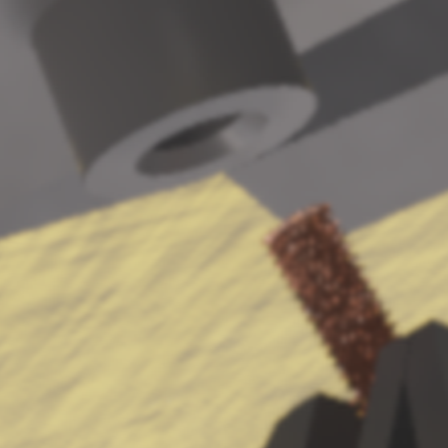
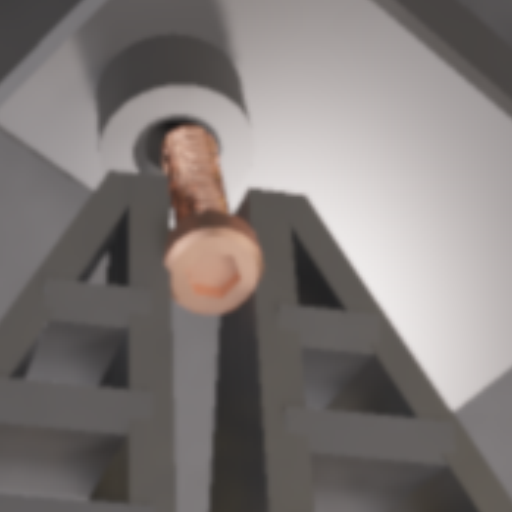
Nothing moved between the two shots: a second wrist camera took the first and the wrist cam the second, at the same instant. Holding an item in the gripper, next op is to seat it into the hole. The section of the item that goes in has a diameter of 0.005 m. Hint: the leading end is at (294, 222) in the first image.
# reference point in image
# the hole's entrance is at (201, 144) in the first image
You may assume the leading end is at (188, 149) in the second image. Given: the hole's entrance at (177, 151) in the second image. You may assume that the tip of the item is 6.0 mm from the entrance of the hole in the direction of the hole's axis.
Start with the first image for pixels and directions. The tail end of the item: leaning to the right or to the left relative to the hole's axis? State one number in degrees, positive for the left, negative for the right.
-8
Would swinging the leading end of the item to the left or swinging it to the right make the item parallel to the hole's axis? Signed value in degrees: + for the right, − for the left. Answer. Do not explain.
8
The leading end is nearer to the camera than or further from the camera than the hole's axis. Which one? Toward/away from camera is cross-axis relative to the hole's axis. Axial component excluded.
further
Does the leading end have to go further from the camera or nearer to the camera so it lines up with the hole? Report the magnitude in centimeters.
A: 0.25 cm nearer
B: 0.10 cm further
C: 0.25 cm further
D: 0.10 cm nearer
A
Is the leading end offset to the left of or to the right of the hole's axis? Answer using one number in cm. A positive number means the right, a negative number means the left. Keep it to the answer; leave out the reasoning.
0.35
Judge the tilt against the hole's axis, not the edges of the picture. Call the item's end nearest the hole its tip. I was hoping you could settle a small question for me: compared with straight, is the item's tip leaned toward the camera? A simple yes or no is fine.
Yes
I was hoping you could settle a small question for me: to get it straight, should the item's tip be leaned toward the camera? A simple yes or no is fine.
No
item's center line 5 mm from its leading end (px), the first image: (334, 292)
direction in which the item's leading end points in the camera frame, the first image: [-0.49, -0.86, 0.14]
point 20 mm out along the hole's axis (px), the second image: (196, 282)
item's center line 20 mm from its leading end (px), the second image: (210, 255)
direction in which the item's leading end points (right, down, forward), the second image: [-0.06, -0.41, 0.91]
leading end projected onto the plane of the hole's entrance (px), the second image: (183, 114)
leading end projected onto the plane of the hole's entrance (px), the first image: (259, 134)
